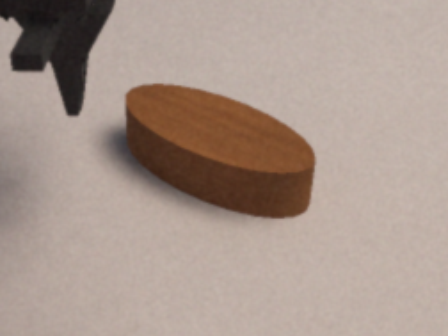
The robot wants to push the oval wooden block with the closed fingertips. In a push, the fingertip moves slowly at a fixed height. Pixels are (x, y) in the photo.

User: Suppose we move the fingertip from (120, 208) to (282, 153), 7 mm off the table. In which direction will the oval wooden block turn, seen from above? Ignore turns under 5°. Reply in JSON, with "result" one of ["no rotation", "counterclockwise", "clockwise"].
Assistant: {"result": "counterclockwise"}
